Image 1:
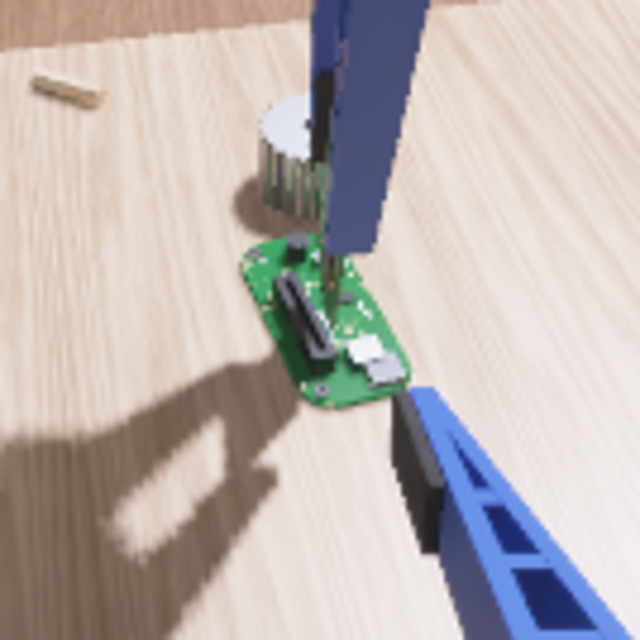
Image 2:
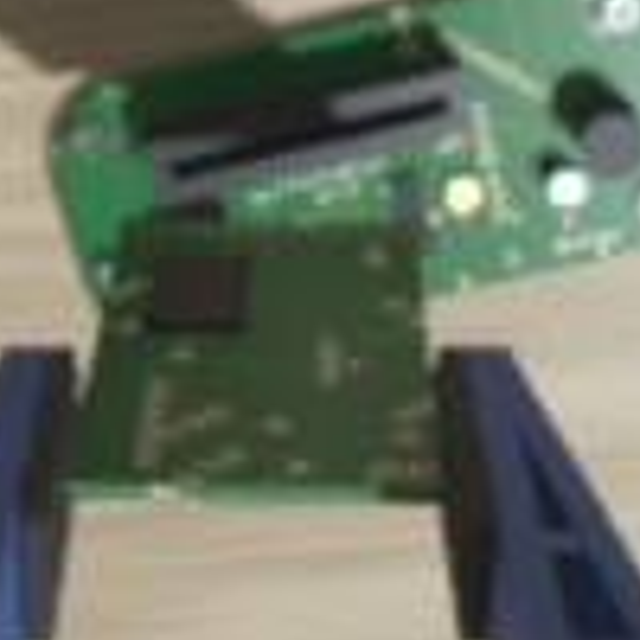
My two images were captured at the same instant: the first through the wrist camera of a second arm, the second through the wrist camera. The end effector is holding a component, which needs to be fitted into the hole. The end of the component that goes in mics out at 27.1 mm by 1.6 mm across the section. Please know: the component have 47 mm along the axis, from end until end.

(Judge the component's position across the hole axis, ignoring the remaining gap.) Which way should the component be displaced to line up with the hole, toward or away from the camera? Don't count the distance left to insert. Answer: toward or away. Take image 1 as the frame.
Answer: away

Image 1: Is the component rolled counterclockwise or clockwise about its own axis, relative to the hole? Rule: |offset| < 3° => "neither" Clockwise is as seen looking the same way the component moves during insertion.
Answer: Clockwise

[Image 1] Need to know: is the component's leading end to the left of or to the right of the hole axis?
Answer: Right
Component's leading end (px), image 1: (325, 292)
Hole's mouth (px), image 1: (304, 313)
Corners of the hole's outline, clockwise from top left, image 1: (283, 279), (290, 278), (328, 349), (319, 351)
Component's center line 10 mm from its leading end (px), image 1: (328, 264)
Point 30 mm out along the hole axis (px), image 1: (311, 229)
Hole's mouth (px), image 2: (307, 139)
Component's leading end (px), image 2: (268, 227)
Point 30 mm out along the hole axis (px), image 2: (312, 269)
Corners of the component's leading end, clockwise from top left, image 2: (122, 217), (416, 221), (415, 236), (122, 233)
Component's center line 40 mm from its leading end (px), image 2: (255, 446)
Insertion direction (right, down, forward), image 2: [0.01, -0.41, 0.91]
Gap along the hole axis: 11.6 mm
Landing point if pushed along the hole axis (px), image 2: (269, 179)
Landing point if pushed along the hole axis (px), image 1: (322, 323)

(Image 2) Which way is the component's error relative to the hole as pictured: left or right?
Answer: Left

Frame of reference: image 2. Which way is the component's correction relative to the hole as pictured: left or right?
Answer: Right

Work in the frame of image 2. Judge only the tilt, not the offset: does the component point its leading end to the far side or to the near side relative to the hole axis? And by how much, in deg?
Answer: 0°
